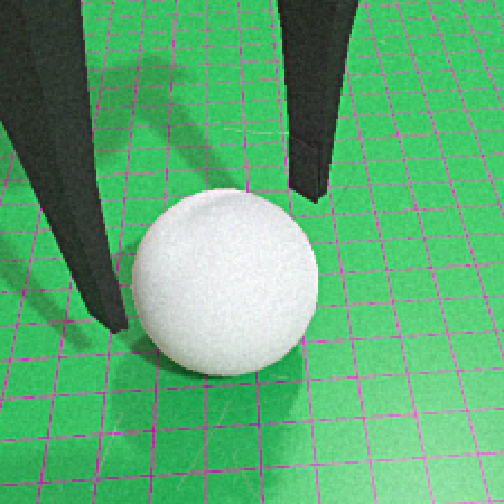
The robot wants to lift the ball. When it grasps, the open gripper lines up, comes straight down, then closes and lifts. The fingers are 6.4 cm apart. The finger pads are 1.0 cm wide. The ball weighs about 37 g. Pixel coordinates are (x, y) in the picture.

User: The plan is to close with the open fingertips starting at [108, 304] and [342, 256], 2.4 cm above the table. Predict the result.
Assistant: It's held firmly, and lifts cleanly.
